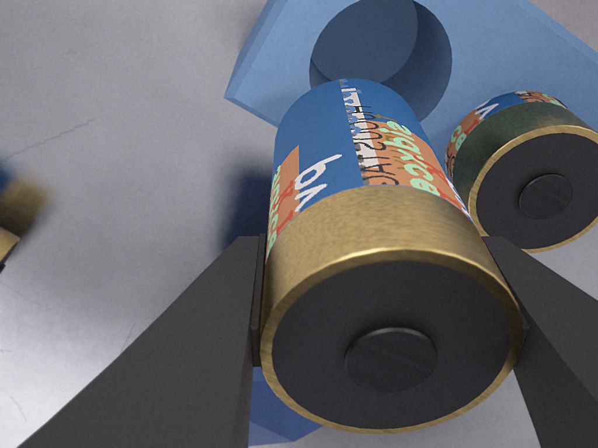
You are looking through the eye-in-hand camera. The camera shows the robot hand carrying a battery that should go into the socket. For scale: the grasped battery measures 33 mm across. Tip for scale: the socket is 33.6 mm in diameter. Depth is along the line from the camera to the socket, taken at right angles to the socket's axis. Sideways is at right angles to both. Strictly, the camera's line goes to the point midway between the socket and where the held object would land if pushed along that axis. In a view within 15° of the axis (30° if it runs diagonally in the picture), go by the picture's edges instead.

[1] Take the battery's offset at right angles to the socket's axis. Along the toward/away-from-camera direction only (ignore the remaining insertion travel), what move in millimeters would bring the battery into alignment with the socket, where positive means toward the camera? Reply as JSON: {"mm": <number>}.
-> {"mm": 9.6}
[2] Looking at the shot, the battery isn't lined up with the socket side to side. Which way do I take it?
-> Right
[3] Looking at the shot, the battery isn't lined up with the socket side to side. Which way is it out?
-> Left
